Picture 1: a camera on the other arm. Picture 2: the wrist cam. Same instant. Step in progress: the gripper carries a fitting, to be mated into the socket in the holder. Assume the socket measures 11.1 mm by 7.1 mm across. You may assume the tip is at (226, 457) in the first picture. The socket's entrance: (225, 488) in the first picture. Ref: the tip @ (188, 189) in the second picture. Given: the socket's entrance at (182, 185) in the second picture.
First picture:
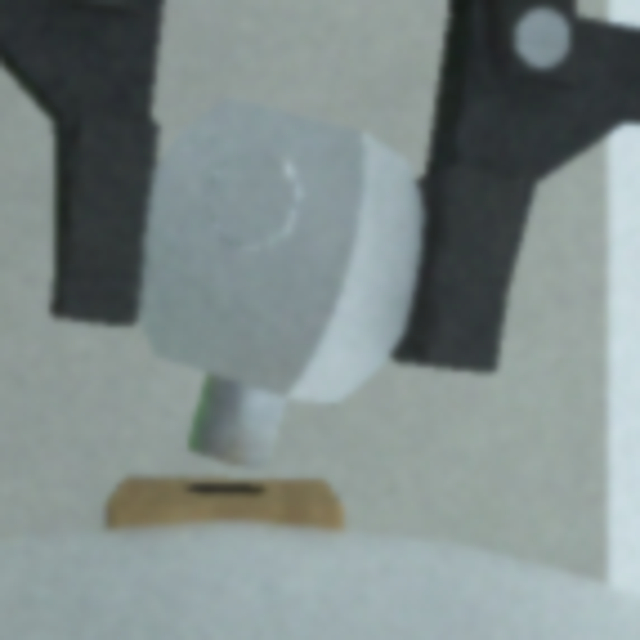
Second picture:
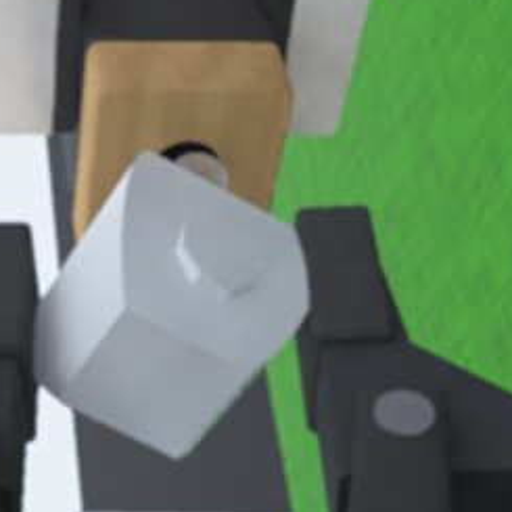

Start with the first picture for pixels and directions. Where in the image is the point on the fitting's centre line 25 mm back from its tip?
(307, 171)
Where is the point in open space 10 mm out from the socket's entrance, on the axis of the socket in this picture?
(226, 373)
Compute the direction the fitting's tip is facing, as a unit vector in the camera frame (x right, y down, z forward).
[-0.28, 0.94, 0.17]
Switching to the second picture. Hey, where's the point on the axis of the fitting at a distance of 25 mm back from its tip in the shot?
(156, 358)
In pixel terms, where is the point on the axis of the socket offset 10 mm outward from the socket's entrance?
(197, 250)
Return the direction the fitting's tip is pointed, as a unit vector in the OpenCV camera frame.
[0.17, -0.66, 0.73]
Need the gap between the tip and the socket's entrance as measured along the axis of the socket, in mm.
2.9 mm
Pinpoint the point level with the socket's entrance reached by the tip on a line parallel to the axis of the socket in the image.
(184, 171)
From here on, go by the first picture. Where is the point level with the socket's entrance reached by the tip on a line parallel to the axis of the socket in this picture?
(225, 490)
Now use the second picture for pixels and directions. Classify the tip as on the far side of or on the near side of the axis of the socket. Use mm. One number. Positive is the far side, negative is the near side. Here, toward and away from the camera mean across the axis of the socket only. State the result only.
-1.7
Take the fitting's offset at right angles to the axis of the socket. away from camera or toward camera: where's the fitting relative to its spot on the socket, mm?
toward camera, 1.7 mm
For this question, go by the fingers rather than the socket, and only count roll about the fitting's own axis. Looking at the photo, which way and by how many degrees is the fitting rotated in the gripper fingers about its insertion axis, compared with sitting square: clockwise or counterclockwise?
clockwise, 31°
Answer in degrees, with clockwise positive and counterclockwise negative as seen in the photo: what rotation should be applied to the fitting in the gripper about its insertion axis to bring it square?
-31°
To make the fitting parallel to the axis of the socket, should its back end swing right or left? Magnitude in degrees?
right, 14°
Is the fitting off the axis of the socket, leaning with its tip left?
no
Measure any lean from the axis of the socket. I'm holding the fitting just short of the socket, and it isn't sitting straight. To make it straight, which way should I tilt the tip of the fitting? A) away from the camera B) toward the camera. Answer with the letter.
B
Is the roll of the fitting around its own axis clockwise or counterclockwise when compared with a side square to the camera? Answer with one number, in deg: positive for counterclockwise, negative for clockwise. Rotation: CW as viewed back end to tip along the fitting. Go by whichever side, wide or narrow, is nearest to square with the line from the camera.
-21
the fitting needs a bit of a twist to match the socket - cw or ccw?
ccw
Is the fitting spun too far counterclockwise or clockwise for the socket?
Clockwise
